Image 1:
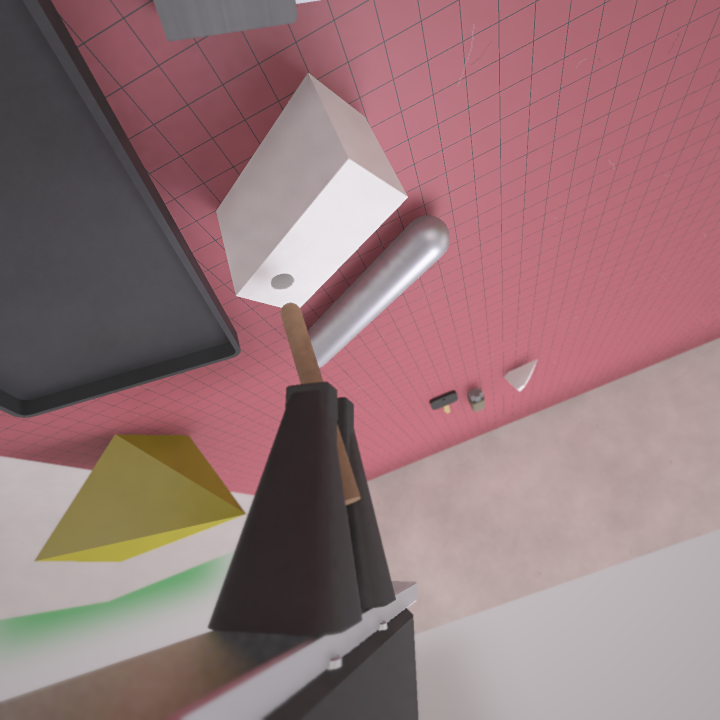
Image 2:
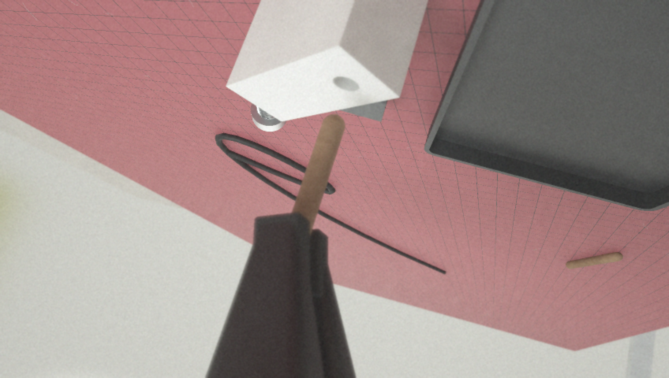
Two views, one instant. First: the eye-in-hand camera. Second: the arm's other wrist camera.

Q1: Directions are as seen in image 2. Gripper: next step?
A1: It's lined up and straight, so slide it straight in.
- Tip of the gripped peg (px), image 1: (288, 305)
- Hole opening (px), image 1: (282, 282)
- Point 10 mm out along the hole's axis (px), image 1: (289, 307)
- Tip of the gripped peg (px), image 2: (336, 115)
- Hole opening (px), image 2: (345, 84)
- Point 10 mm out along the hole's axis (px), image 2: (335, 116)
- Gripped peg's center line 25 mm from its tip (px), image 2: (308, 202)
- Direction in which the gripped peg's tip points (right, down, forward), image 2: [0.29, -0.92, 0.27]
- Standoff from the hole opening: 0.94 cm
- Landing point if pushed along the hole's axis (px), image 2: (346, 85)
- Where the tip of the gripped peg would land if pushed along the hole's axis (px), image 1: (281, 281)
